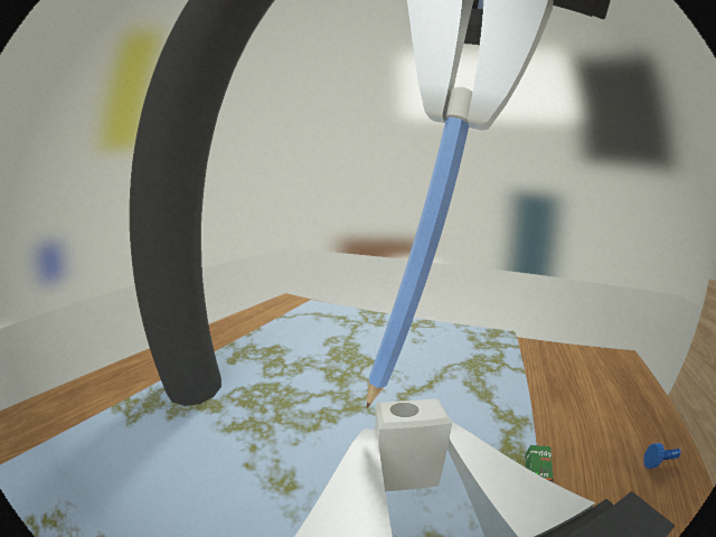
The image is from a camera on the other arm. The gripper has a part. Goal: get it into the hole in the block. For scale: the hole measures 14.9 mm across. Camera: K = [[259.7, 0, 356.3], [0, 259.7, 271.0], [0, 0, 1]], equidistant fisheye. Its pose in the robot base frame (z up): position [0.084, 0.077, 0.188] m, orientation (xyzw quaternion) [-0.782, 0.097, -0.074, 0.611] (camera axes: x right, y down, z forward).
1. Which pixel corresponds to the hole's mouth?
[404, 409]
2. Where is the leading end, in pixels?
[367, 407]
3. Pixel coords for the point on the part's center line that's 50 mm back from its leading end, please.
[400, 319]
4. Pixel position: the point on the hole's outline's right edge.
[419, 409]
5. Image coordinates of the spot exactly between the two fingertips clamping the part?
[455, 122]
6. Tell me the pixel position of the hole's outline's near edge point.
[405, 417]
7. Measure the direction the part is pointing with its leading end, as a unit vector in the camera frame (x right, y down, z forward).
[-0.25, 0.93, 0.26]
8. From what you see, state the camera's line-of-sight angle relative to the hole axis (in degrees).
58 degrees
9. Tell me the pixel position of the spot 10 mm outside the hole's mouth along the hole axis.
[405, 392]
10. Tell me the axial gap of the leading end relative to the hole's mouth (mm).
3.6 mm
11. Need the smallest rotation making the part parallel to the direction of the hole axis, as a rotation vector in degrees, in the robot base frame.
[-17, -10, 3]
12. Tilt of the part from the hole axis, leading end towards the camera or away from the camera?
away
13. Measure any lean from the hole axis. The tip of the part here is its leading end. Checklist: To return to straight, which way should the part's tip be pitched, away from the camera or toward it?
The tip should be pitched 12° toward the camera.
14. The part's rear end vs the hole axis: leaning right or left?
right
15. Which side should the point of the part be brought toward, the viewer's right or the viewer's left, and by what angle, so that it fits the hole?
The viewer's right, 16°
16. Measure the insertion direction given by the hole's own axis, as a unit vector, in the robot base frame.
[-0.06, -0.21, -0.98]
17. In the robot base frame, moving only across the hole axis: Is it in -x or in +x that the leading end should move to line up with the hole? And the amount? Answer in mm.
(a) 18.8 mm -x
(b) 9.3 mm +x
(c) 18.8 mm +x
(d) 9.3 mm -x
c
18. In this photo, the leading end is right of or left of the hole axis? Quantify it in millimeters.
left, 18.4 mm
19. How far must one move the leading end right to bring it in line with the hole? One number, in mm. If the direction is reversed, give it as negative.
18.4
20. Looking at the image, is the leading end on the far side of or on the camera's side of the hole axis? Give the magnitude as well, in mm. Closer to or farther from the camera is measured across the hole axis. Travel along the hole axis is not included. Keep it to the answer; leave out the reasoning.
camera's side, 4.6 mm
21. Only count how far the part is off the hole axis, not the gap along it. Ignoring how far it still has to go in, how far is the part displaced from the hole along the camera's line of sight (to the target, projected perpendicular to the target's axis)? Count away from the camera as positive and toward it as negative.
-4.6 mm
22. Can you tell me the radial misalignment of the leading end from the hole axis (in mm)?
19.0 mm
